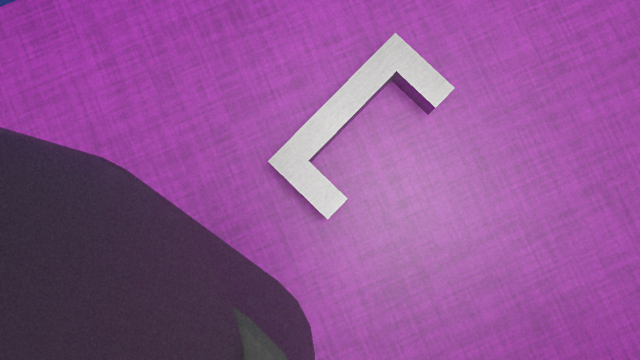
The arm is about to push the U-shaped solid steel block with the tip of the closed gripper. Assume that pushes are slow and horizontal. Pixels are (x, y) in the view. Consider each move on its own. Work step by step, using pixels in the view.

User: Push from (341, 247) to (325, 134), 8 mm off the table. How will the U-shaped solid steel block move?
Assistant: Center of mass: (352, 119)
Looking along the push, its line passes 21 mm left of the center of mass.
Pushing on the left turns it clockwise.
Answer: It slides, and turns clockwise by about 15° (seen from above).

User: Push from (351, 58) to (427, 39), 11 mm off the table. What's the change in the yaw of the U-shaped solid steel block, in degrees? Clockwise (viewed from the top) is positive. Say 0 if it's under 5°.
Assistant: Center of mass: (352, 119)
Looking along the push, its line passes 44 mm left of the center of mass.
Pushing on the left turns it clockwise.
Answer: 11

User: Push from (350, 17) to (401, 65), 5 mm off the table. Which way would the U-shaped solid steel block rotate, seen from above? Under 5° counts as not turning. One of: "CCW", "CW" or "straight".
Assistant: Center of mass: (352, 119)
Looking along the push, its line passes 56 mm left of the center of mass.
Pushing on the left turns it clockwise.
Answer: CW

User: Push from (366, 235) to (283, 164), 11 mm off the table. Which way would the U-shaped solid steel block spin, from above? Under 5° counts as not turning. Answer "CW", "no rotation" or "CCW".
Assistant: Center of mass: (352, 119)
Looking along the push, its line passes 57 mm left of the center of mass.
Pushing on the left turns it clockwise.
Answer: CW

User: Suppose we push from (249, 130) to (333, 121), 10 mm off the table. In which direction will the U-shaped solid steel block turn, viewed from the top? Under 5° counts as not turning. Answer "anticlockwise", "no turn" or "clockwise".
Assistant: Center of mass: (352, 119)
The line of the push goes through the center of mass.
The fingertip meets that side 51° from head-on, so it slides along it, and the force ends up right of the center of mass.
That turns it counterclockwise.
Answer: anticlockwise

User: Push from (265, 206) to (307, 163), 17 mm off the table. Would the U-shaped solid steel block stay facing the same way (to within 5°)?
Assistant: Center of mass: (352, 119)
The line of the push goes through the center of mass.
That leaves almost no lever to turn it.
Answer: Yes
